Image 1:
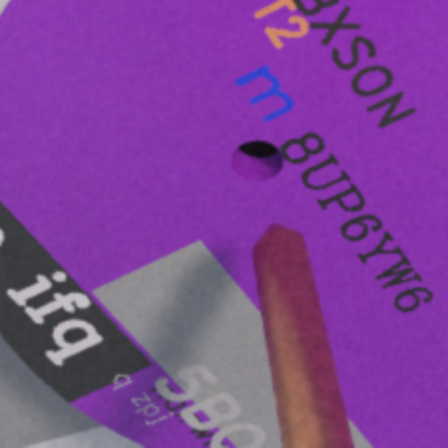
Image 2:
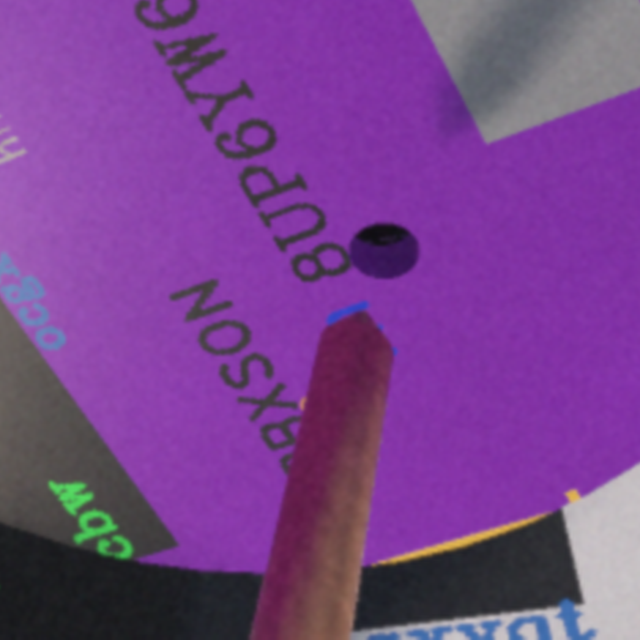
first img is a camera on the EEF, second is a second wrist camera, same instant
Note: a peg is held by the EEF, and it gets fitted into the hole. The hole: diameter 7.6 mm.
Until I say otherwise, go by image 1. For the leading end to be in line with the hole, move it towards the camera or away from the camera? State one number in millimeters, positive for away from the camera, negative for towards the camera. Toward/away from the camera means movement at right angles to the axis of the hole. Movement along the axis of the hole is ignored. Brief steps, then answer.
Image 1: leading end at (274, 227), hole at (257, 161)
Image 2: leading end at (362, 315), hole at (384, 251)
Let g be the gap along the axis, d the offset away from image 1's camera, and s the offset to the right in image 1
s ≈ 3.3 mm
In image 1 it looks 8.2 mm out along the axis: 0.65 g + 0.76 d - 0.01 s = 8.2
In image 2 it looks 5.8 mm out along the axis: 0.67 g - 0.72 d - 0.2 s = 5.8
Solving: g = 11.1 mm, d = 1.3 mm
=> -1.3
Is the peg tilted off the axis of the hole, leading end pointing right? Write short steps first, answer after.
Leading end at (274, 227)
30 mm back along its center line: (315, 433)
If it were straight, that would be at (257, 446)
The difference has a component of 56.9 px right
At about 9.66 px/mm, that's 56.9 / 9.66 = 5.9 mm
Its tail end leans asin(5.9 / 30) = 11° that way, so its leading end points left
=> No
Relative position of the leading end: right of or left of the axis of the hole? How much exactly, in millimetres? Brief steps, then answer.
Leading end at (274, 227), hole at (257, 161)
Gap along the axis ≈ 11.1 mm
Pushed straight in, it lands at (279, 169)
Its miss has a component of 22.4 px right
Scale that way ≈ 6.88 px/mm
Offset = 22.4 / 6.88 = 3.3 mm
=> Right, 3.3 mm
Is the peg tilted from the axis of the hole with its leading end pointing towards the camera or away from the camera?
Away
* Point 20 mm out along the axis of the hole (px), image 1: (245, 271)
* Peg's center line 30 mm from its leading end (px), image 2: (305, 611)
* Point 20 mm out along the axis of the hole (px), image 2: (401, 406)
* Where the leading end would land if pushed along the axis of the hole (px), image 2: (356, 236)
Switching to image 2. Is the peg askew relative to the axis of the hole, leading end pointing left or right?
Right
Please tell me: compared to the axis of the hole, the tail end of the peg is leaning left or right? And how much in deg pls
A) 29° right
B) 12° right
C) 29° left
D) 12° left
D
